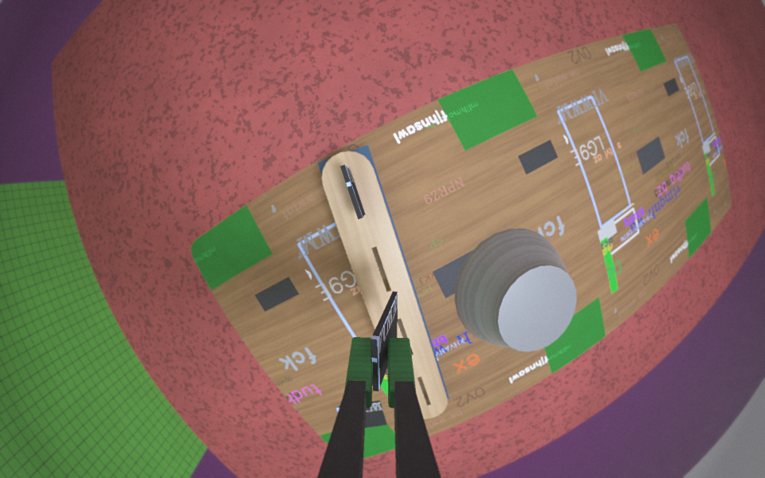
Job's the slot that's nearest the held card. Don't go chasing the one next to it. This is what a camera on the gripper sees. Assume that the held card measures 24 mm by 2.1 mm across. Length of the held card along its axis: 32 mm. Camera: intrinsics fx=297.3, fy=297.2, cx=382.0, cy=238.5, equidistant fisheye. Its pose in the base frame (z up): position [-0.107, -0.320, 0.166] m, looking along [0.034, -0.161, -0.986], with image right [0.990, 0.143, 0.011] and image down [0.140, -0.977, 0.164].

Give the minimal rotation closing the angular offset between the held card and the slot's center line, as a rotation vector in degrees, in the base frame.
[-11, 13, 0]
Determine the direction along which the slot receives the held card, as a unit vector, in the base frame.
[0.00, 0.00, -1.00]
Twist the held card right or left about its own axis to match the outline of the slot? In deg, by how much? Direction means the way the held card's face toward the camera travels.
left, 19°
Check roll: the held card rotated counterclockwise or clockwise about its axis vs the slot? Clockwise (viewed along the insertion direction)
clockwise
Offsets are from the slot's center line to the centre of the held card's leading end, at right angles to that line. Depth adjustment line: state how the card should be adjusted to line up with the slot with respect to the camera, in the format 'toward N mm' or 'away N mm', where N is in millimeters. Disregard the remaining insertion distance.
toward 12.0 mm
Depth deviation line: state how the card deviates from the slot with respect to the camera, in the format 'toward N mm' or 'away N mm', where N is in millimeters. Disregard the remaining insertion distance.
away 12.0 mm
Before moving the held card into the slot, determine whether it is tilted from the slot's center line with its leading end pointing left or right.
right
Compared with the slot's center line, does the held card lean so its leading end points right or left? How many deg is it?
right, 15°
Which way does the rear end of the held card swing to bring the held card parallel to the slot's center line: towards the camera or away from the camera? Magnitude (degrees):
towards, 8°
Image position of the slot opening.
(381, 269)
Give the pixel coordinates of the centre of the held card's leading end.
(395, 316)
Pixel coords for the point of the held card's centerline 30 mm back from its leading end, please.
(376, 363)
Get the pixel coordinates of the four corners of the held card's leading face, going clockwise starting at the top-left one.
(392, 290), (397, 291), (397, 339), (392, 338)
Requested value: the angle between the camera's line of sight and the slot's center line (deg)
15°
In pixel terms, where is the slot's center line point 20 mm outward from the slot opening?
(381, 281)
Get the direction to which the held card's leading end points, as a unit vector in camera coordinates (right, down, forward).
[0.24, -0.31, 0.92]
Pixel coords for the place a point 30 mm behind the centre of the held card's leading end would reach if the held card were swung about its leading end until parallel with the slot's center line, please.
(399, 353)
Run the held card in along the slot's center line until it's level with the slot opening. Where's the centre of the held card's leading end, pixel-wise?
(392, 291)
